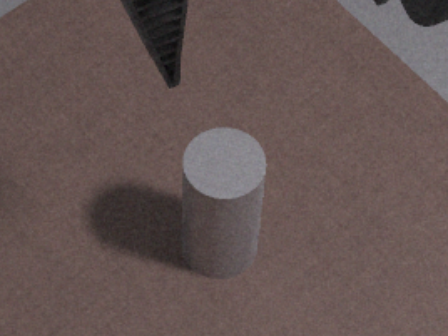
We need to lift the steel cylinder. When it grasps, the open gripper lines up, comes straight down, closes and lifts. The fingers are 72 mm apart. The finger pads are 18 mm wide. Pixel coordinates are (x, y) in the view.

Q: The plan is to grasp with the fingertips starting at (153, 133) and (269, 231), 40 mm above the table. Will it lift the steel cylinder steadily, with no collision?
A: Yes.
